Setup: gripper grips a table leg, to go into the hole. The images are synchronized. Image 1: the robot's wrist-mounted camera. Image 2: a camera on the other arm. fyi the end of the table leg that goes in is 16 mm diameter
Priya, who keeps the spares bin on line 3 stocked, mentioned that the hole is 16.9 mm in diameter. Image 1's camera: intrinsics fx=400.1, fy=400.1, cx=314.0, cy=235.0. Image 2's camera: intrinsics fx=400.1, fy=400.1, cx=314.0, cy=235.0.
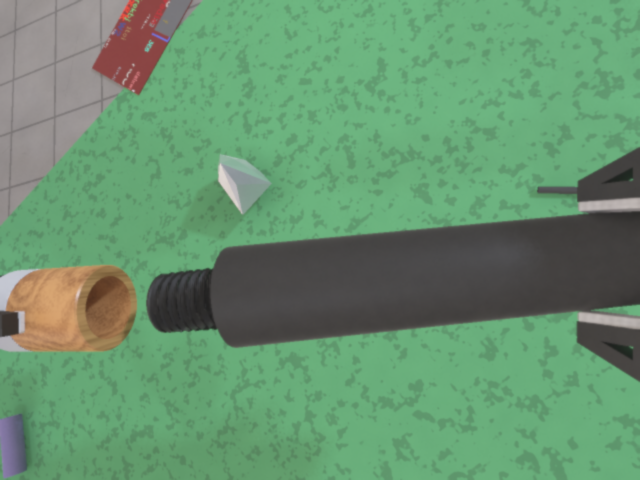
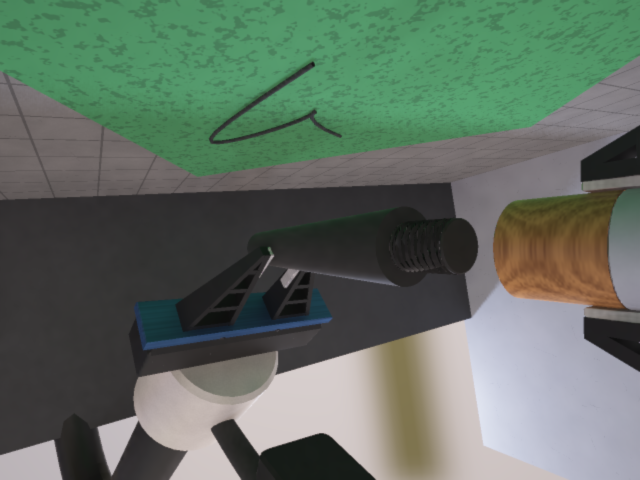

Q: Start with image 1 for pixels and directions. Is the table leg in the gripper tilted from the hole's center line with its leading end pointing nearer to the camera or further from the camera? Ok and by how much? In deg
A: Further, 1 degree
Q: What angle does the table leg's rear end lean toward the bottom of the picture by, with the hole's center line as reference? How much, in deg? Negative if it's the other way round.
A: -3
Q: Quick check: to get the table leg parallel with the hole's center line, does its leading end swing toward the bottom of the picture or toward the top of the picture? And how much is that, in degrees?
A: Up, 3 degrees
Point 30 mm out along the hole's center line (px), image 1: (210, 303)
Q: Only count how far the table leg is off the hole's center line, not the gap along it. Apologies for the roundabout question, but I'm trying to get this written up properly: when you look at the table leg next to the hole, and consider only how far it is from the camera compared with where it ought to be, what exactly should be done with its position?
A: Move it closer to the camera
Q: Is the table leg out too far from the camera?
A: Yes
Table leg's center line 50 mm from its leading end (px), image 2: (350, 247)
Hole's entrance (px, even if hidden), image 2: (519, 248)
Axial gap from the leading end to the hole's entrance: 16.2 mm
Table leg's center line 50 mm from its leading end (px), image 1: (350, 284)
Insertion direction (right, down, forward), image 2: [0.57, -0.03, -0.82]
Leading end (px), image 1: (163, 303)
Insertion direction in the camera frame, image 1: [-0.97, 0.07, 0.23]
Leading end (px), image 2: (461, 246)
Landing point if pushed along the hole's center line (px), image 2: (520, 245)
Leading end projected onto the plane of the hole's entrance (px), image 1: (111, 305)
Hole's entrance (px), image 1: (109, 307)
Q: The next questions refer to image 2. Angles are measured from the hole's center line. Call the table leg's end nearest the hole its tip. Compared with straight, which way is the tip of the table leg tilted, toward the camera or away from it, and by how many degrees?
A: Toward the camera, 3°
